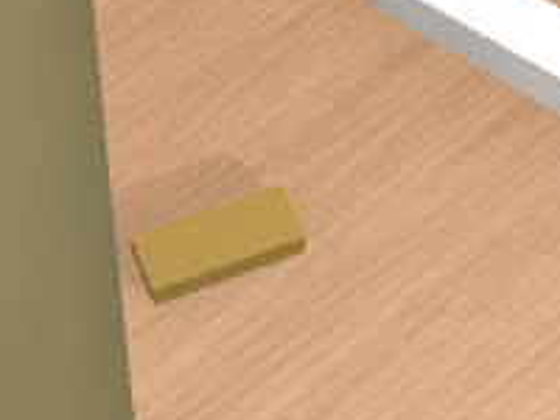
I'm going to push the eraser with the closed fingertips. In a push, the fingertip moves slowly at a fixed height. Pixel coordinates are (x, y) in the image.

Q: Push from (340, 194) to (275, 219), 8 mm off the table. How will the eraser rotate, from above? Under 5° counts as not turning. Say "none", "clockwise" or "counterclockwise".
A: none
